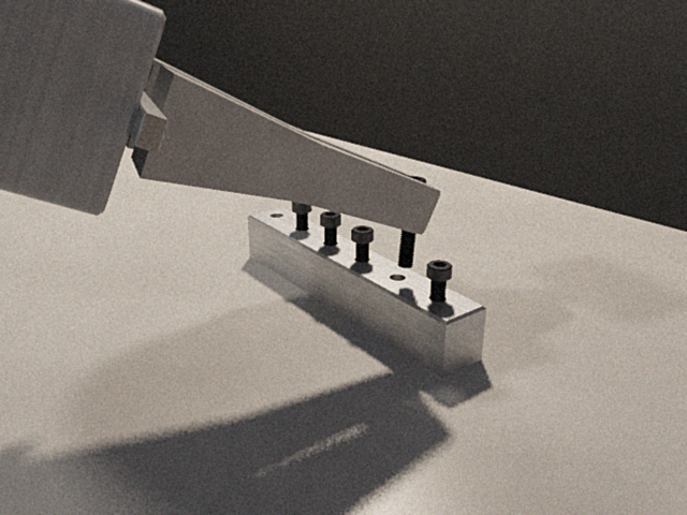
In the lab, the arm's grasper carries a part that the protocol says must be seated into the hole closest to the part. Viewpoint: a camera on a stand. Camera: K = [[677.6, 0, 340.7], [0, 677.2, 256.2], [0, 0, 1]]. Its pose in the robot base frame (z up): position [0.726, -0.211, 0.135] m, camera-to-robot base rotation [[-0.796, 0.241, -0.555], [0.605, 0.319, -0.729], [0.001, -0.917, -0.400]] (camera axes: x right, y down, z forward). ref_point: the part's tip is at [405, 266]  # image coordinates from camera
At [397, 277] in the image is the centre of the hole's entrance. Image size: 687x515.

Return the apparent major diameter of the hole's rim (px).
17
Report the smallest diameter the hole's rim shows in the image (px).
7
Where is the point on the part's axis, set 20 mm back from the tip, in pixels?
[410, 215]
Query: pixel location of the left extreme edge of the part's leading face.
[397, 265]
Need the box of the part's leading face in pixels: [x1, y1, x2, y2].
[397, 263, 412, 268]
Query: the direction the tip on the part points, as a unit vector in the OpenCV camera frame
[-0.06, 0.94, 0.34]
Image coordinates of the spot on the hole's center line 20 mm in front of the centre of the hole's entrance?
[399, 229]
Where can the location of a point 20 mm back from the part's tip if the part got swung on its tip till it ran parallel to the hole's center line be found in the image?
[407, 216]
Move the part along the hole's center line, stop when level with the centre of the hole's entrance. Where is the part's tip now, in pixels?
[404, 283]
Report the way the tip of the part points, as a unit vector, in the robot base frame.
[0.09, 0.02, -1.00]
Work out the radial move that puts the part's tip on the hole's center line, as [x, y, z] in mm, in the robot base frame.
[-1.6, -5.7, 0.0]
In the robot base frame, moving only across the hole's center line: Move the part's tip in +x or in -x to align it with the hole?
-x
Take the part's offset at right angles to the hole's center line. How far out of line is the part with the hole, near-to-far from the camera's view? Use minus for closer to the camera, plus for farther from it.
-5.2 mm
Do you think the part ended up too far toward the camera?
Yes
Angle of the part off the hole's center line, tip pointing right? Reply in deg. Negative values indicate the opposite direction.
-3
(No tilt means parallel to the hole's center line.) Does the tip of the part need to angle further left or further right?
Further right
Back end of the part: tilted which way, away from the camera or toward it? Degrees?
Away from the camera, 4°
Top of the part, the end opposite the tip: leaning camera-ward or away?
Away
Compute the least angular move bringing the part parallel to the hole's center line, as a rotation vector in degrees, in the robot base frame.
[-1, 5, 0]
